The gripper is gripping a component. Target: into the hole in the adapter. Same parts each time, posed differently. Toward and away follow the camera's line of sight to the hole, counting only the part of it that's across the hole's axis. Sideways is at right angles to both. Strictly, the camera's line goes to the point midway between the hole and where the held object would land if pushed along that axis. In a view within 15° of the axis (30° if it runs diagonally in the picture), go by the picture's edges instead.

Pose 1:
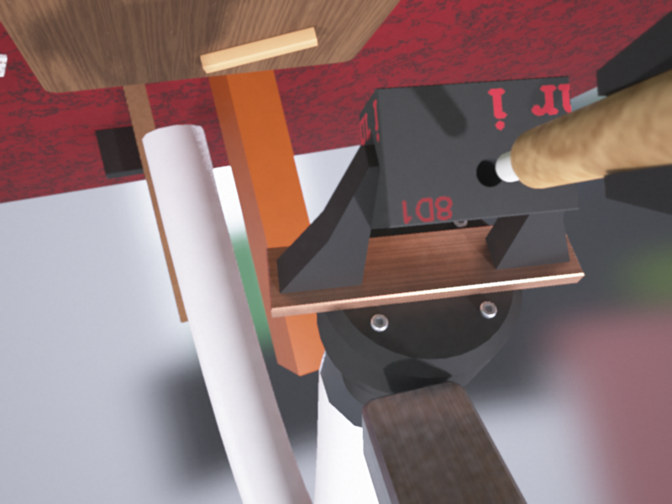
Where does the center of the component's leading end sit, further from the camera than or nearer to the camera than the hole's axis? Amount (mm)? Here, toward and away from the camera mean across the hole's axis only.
0 mm
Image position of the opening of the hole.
(490, 172)
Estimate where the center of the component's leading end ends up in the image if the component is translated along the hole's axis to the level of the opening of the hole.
(490, 172)
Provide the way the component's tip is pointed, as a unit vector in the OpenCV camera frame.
[-0.12, -0.03, 0.99]

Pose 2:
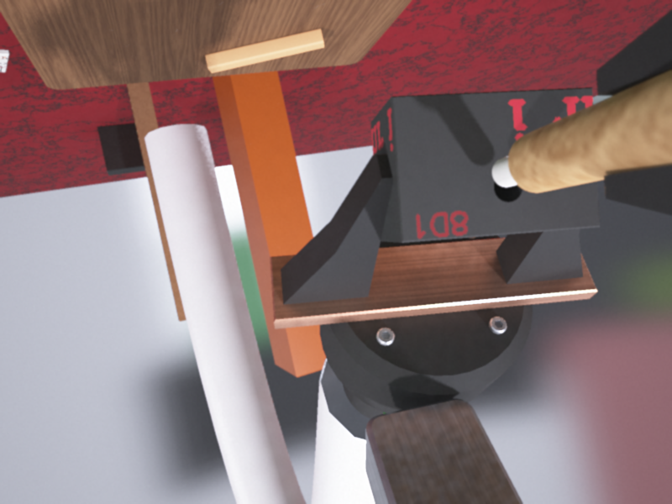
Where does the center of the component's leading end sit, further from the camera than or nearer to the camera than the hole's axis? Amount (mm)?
2 mm nearer
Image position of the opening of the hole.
(508, 186)
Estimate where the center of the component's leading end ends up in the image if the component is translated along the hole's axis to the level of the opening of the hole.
(496, 174)
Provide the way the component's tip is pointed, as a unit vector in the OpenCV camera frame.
[-0.14, 0.00, 0.99]

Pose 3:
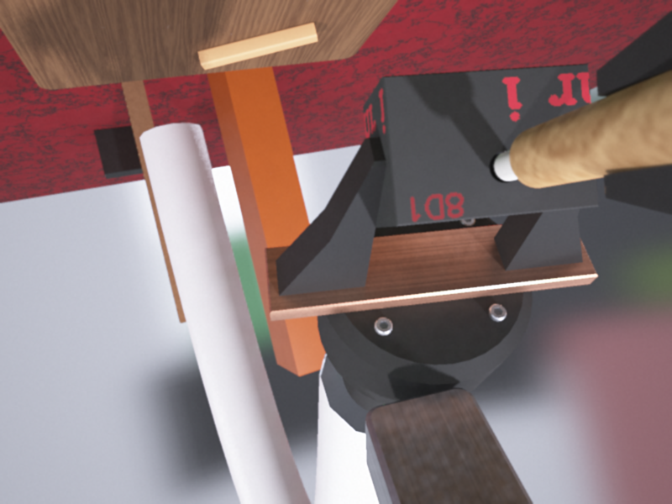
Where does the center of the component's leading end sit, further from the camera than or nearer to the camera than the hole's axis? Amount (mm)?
0 mm
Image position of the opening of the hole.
(504, 167)
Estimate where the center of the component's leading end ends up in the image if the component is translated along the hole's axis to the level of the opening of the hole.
(503, 167)
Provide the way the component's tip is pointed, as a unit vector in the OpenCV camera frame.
[-0.13, -0.03, 0.99]

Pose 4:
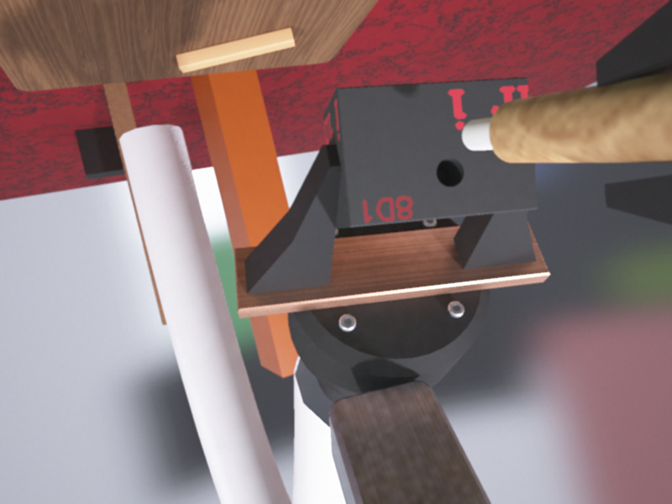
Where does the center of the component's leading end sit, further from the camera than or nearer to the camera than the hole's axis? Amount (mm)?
2 mm further
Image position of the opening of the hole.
(450, 172)
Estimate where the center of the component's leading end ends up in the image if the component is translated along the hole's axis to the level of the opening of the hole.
(451, 146)
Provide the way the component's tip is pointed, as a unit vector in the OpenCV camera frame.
[-0.35, -0.16, 0.92]

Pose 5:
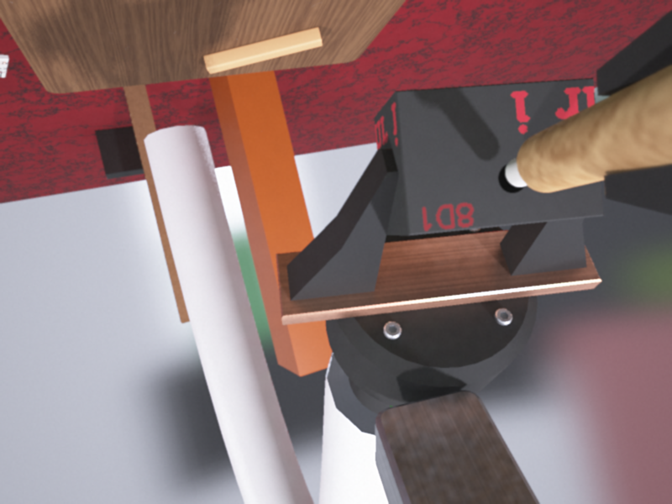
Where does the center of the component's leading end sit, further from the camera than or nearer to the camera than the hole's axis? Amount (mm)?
1 mm nearer
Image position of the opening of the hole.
(512, 178)
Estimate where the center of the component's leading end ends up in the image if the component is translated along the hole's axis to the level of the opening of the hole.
(507, 175)
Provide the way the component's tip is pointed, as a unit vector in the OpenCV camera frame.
[-0.05, -0.01, 1.00]

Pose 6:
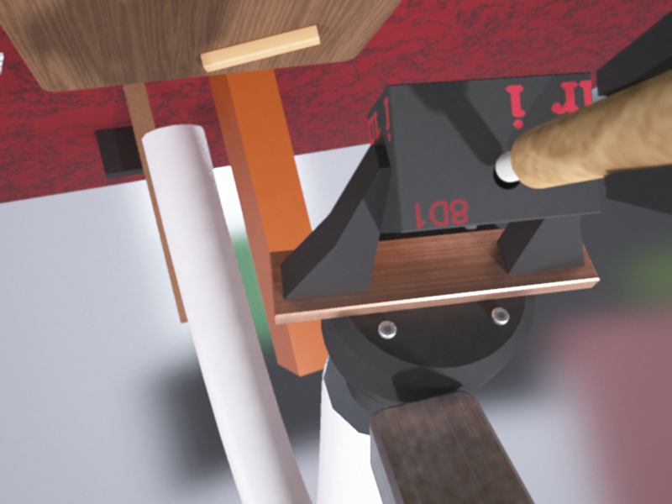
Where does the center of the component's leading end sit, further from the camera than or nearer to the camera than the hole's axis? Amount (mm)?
1 mm nearer
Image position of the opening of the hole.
(507, 174)
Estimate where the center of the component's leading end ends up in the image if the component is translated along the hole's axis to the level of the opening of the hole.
(502, 169)
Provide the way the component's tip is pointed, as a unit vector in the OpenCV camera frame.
[-0.12, -0.03, 0.99]

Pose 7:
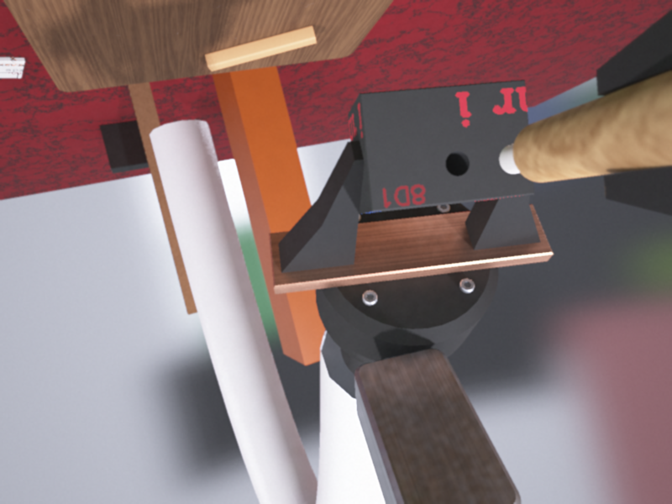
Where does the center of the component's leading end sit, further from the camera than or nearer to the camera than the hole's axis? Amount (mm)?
0 mm
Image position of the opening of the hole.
(457, 163)
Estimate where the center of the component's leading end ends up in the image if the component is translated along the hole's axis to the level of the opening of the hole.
(462, 174)
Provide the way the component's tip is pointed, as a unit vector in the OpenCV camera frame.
[-0.09, -0.07, 0.99]

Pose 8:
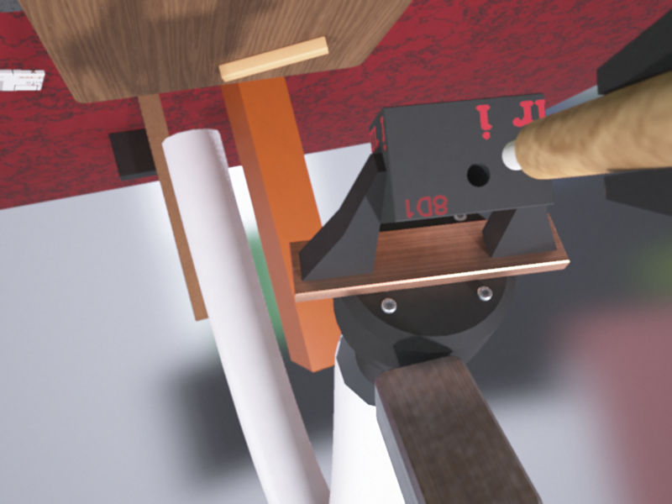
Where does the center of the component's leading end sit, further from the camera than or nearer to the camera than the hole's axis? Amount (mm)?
4 mm nearer
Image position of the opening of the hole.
(478, 175)
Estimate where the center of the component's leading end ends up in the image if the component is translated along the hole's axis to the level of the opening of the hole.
(463, 173)
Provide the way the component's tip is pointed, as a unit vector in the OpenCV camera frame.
[-0.07, -0.09, 0.99]
